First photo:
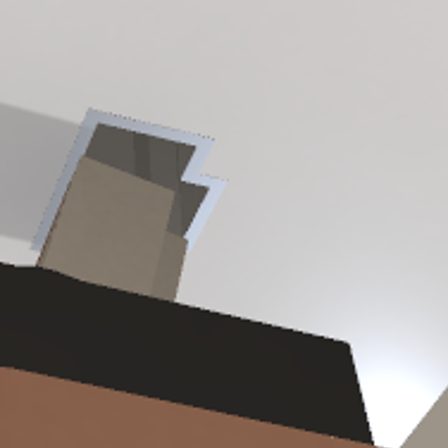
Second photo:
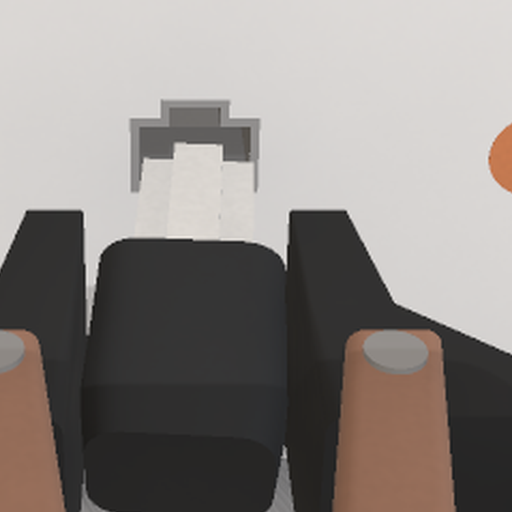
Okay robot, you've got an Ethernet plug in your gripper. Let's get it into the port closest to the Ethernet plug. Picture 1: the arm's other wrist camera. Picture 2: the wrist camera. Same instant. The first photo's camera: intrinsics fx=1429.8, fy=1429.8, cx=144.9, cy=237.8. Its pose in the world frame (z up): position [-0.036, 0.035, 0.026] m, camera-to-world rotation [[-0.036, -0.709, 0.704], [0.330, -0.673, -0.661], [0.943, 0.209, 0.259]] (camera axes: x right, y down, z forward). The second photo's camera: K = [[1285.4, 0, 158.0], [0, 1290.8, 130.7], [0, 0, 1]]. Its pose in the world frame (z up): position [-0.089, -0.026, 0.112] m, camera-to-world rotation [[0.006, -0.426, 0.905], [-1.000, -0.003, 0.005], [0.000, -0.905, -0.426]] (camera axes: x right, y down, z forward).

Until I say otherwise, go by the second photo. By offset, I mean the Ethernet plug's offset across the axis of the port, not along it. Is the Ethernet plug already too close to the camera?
No

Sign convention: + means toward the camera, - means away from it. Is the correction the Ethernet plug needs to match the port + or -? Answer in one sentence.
The correction is +.

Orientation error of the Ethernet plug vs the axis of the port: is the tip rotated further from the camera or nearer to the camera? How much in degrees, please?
13° nearer

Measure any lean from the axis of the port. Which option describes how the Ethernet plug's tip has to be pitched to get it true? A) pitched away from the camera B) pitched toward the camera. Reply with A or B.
A

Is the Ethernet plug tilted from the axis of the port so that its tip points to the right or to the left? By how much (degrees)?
5° right
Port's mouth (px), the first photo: (119, 196)
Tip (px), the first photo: (100, 234)
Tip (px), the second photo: (198, 183)
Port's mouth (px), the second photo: (194, 155)
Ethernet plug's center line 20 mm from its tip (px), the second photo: (189, 321)
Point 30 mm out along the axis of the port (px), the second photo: (203, 308)
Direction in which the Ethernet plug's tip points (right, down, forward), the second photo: [0.07, -0.62, 0.78]
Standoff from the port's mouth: 3.9 mm
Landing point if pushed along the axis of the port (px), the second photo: (197, 166)
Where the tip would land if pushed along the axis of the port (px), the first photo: (100, 195)

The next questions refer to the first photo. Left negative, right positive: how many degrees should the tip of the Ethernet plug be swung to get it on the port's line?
-11°
